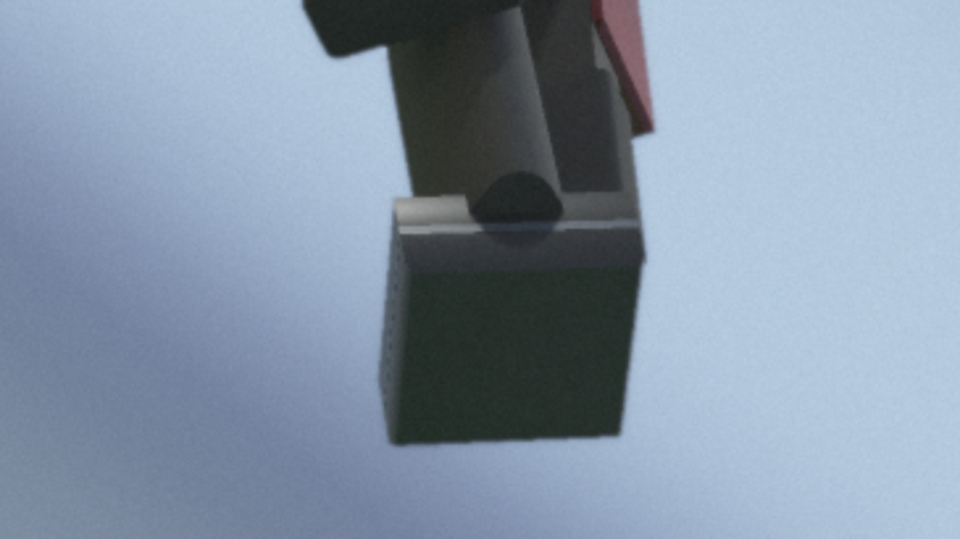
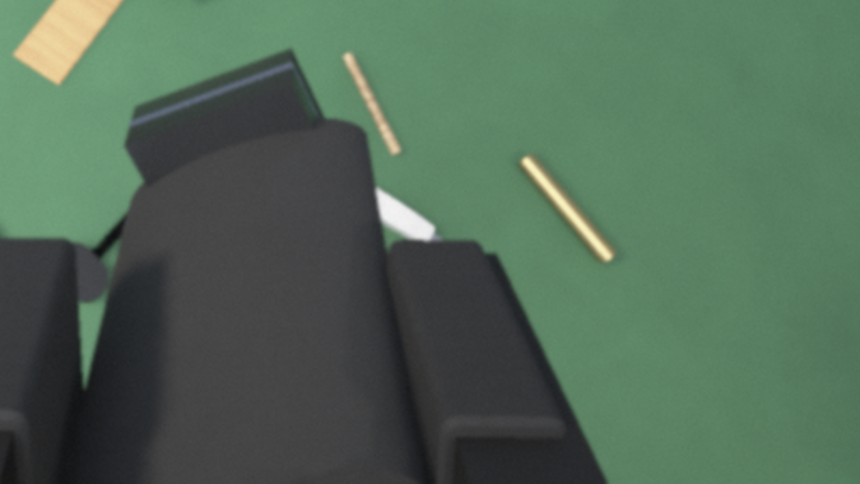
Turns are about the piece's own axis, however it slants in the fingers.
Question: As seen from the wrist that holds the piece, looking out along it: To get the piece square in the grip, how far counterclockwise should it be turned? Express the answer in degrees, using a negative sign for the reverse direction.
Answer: -24
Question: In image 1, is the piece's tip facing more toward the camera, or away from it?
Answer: toward
